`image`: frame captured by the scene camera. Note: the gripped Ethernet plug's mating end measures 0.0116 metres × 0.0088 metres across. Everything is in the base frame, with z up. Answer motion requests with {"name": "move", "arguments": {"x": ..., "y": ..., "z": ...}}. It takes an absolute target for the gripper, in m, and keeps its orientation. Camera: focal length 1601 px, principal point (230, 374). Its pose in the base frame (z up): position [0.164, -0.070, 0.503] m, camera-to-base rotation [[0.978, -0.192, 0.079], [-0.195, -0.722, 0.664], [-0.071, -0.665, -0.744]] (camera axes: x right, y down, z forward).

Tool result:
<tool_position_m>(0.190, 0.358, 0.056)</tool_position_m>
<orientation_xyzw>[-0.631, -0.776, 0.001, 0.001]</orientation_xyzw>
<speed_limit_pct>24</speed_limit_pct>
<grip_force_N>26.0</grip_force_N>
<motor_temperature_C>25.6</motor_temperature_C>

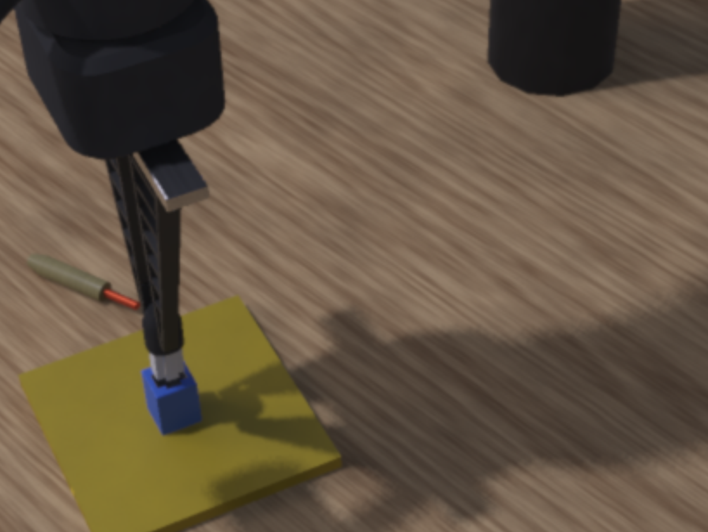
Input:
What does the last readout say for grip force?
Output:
26.0 N
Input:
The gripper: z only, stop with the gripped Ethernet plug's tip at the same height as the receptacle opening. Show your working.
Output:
Now at (0.190, 0.358, 0.056)
Move by (0.000, 0.000, -0.003)
x: 0.190 + 0.000 = 0.190
y: 0.358 + 0.000 = 0.358
z: 0.056 - 0.003 = 0.053
=> {"name": "move", "arguments": {"x": 0.190, "y": 0.358, "z": 0.053}}
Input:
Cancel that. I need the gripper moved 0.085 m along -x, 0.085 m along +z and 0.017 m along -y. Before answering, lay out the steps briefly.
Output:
Now at (0.190, 0.358, 0.056)
Move by (-0.085, -0.017, 0.085)
x: 0.190 - 0.085 = 0.105
y: 0.358 - 0.017 = 0.341
z: 0.056 + 0.085 = 0.141
=> {"name": "move", "arguments": {"x": 0.105, "y": 0.341, "z": 0.141}}
